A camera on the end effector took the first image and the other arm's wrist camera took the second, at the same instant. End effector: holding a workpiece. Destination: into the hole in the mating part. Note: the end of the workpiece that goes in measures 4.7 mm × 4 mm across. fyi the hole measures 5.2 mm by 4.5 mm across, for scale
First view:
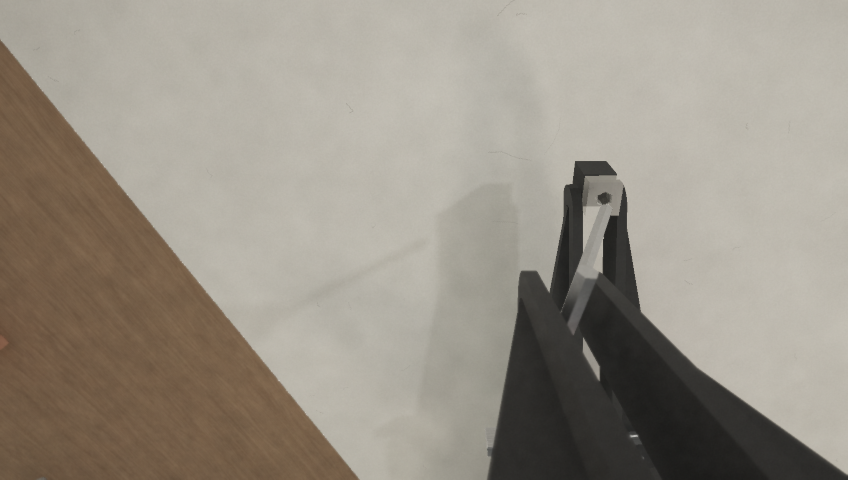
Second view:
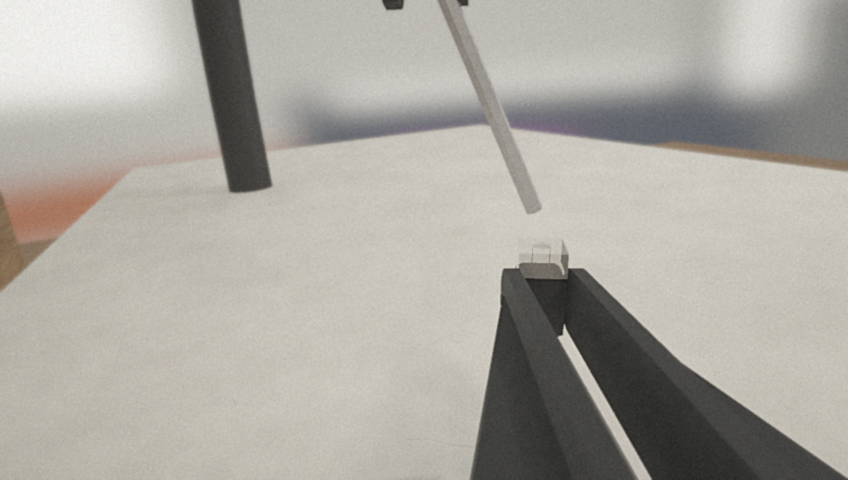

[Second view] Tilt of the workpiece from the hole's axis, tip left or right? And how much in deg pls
23 degrees right
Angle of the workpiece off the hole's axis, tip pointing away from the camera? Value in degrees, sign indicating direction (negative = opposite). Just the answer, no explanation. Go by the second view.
+6
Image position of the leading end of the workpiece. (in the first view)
(605, 209)
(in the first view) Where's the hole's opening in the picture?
(604, 199)
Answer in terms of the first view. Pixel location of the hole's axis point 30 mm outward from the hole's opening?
(631, 238)
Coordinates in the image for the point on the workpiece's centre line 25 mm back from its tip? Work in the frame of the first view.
(593, 245)
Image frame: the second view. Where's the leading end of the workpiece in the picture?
(534, 210)
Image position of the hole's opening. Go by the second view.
(541, 245)
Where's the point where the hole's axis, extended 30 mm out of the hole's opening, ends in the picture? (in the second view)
(548, 128)
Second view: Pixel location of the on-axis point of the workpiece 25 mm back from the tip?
(497, 120)
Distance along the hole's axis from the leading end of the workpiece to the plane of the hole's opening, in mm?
9.2 mm
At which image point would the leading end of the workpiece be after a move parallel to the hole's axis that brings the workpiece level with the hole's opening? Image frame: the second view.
(533, 244)
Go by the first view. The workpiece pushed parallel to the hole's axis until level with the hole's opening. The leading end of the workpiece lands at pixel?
(598, 198)
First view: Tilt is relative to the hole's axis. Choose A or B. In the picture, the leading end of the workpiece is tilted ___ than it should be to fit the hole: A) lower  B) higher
B
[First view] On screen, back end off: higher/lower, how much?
Lower, 4°
